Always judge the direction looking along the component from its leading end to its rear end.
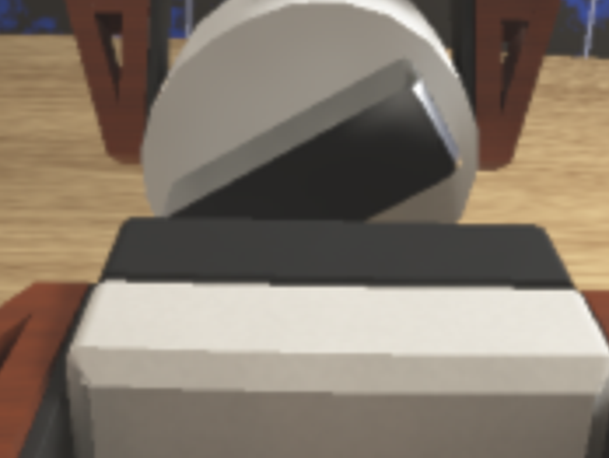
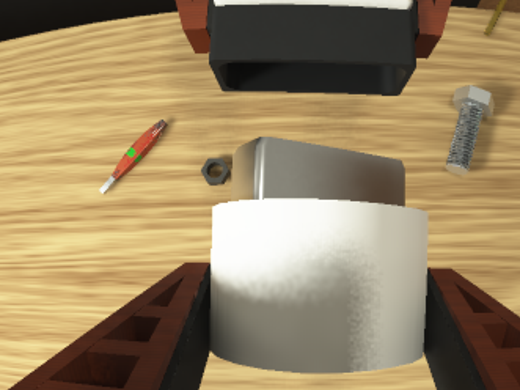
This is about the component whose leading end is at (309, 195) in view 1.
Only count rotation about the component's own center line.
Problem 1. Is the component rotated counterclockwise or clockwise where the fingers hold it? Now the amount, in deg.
Counterclockwise, 31°
